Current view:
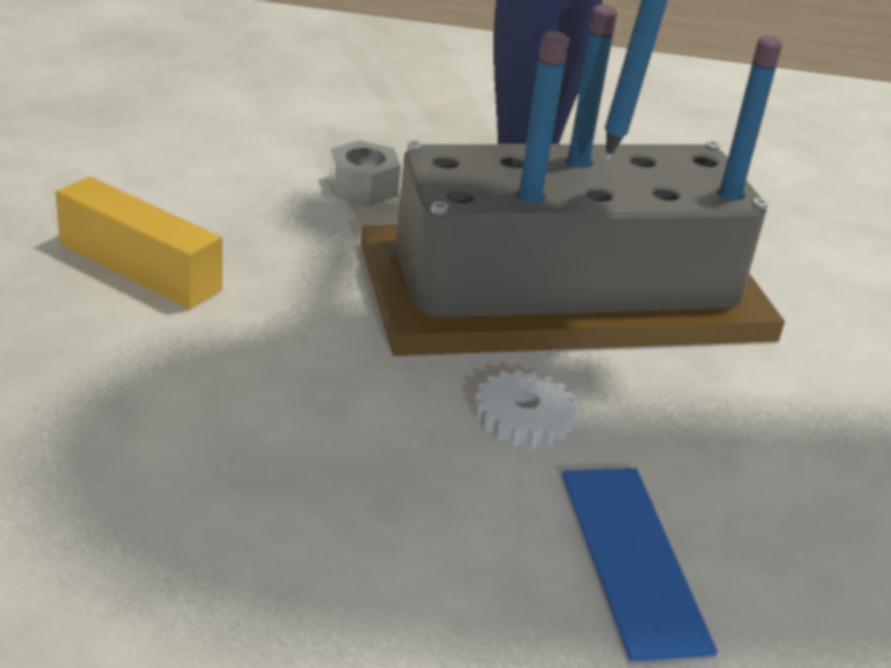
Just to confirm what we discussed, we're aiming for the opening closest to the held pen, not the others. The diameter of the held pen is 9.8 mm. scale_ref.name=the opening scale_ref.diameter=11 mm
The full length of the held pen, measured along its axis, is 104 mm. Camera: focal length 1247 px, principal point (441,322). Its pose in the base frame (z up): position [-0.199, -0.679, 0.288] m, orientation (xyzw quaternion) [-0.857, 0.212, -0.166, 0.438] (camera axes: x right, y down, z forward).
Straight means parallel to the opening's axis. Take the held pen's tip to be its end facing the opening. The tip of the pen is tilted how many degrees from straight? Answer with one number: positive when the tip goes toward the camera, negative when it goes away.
+2°

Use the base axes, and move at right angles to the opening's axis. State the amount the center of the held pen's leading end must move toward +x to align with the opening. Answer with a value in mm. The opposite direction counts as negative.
-0.3

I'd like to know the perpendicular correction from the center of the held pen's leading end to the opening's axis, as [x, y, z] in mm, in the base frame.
[-0.3, 0.6, 0.0]

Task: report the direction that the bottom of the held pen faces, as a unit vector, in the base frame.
[-0.09, 0.03, -1.00]

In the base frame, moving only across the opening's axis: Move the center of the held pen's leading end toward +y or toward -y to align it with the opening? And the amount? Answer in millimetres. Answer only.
0.6 mm +y

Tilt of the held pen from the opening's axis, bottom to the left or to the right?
Left
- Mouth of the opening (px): (599,194)
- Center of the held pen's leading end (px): (607,160)
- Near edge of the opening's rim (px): (597,200)
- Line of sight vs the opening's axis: 63°
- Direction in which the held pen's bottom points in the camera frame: [-0.19, 0.82, 0.54]
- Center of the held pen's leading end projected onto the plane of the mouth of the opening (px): (600,194)
